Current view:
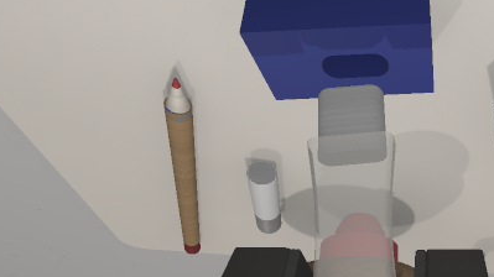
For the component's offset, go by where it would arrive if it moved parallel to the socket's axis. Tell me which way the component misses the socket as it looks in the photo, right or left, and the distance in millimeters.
Left, 0.6 millimeters
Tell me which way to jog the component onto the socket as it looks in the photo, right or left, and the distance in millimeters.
Right, 0.6 millimeters
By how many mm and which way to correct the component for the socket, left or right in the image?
0.6 mm right
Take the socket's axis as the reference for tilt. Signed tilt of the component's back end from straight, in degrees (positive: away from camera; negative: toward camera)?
+2°
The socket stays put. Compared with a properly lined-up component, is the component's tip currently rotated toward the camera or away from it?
The tip is rotated 2° toward the camera.
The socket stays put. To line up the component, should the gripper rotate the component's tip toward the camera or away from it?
Rotate the tip 2° away from the camera.
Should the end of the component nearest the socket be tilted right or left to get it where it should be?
right
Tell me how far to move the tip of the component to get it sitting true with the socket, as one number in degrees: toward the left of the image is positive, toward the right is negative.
-4°
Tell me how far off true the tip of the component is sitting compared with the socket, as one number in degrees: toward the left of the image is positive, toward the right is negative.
4°
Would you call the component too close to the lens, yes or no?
Yes
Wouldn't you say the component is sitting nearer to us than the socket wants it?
Yes
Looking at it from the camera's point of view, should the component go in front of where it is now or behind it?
behind
